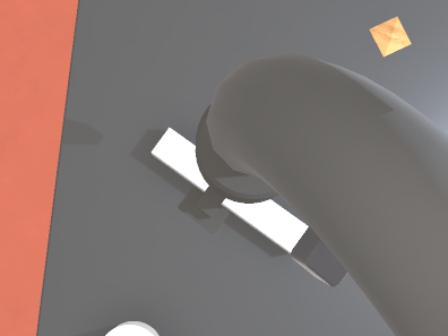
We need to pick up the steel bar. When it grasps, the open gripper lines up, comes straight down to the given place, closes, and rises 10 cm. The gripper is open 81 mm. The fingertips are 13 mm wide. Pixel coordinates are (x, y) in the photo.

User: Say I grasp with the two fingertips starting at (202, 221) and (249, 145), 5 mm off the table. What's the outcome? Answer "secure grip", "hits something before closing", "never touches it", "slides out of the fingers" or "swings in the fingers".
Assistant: secure grip
